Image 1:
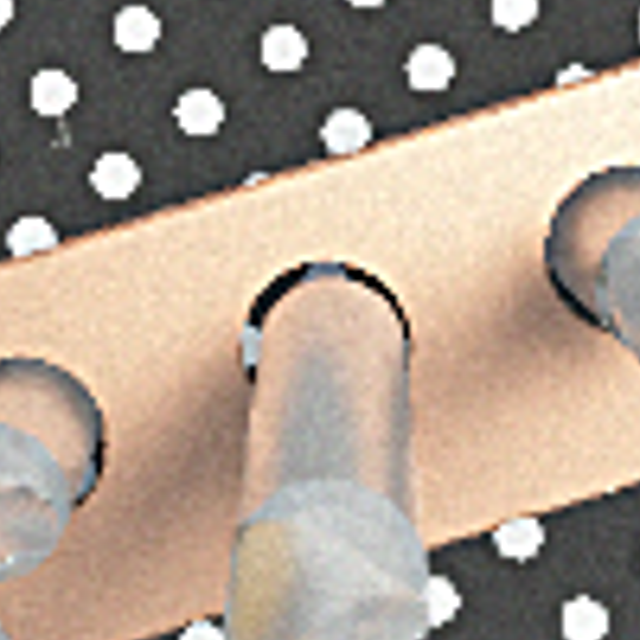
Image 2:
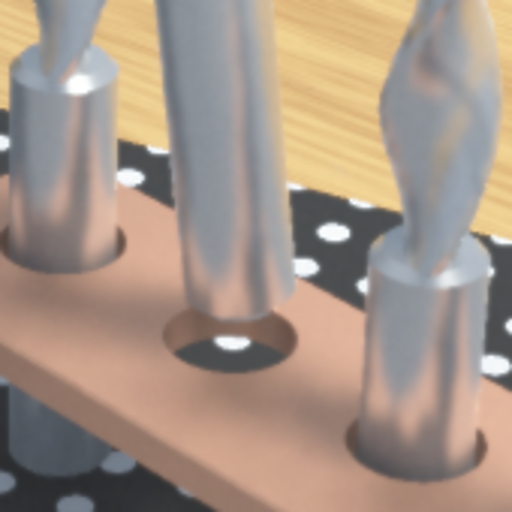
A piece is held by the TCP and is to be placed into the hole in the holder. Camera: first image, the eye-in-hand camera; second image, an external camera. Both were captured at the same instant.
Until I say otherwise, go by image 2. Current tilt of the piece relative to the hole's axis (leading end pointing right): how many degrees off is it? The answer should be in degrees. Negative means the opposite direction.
6

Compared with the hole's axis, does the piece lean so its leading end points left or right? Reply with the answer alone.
Right

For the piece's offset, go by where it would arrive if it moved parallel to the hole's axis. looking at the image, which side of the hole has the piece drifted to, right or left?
right

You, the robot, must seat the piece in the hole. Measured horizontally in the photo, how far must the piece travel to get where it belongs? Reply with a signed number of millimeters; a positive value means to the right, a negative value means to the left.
-1.0 mm
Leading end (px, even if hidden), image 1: (332, 346)
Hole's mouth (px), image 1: (326, 346)
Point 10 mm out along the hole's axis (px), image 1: (328, 365)
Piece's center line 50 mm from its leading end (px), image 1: (328, 550)
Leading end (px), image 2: (240, 297)
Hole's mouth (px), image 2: (230, 336)
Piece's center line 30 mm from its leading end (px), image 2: (219, 67)
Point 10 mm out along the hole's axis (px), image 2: (233, 262)
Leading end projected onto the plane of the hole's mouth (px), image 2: (239, 337)
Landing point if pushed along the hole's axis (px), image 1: (331, 336)
